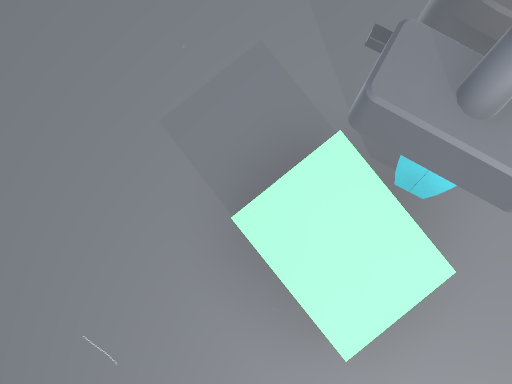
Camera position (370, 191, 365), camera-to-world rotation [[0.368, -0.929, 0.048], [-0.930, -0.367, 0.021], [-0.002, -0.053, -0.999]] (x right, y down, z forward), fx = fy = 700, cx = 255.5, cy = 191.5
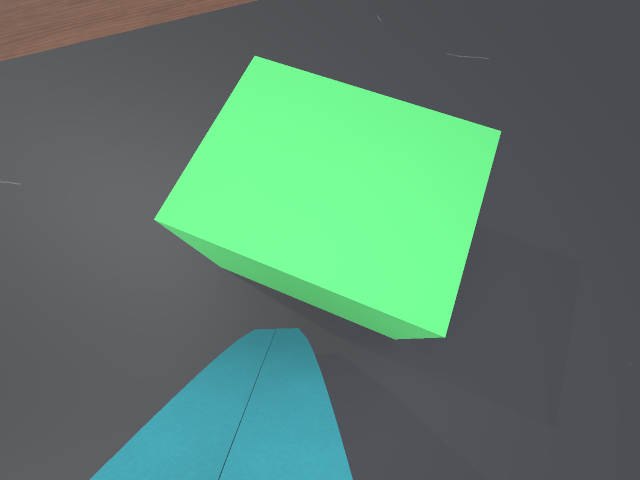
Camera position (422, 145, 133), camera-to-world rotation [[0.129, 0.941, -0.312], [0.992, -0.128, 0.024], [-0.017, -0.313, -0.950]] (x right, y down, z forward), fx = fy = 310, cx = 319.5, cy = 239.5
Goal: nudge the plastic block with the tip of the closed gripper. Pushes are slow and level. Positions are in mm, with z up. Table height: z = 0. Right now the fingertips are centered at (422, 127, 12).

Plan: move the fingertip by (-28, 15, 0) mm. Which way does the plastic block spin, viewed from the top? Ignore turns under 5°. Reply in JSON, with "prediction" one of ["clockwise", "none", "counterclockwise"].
{"prediction": "none"}

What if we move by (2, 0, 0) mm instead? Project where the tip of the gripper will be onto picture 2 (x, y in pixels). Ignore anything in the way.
(278, 355)
